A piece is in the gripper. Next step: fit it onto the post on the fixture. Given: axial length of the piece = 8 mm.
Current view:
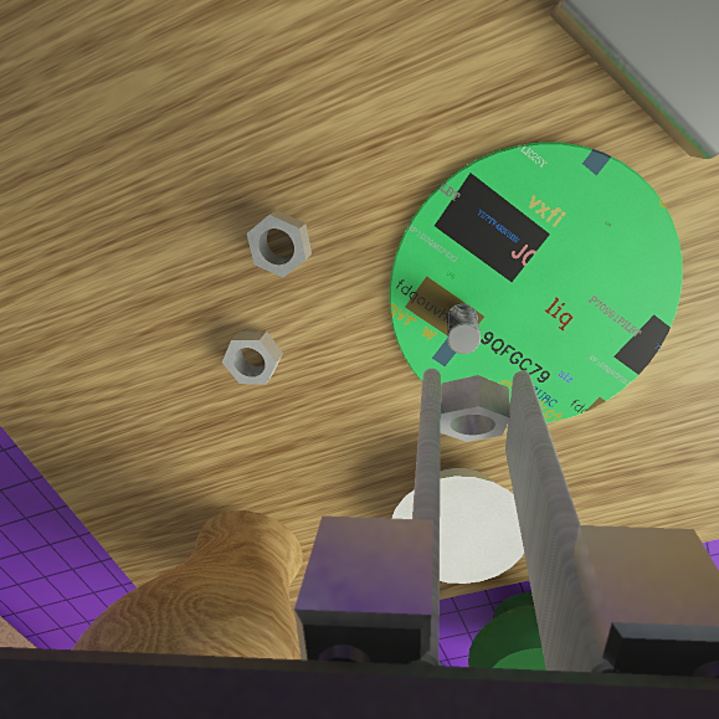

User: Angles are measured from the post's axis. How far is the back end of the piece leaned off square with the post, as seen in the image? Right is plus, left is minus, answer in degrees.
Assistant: -4.2°
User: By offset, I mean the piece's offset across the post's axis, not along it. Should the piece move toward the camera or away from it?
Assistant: toward
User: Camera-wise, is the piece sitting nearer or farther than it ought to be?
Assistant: farther
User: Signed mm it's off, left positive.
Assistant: -1 mm
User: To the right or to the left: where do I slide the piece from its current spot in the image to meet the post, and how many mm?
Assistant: To the left, 1 mm
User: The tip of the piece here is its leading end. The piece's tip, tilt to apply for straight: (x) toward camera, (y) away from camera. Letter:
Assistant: y
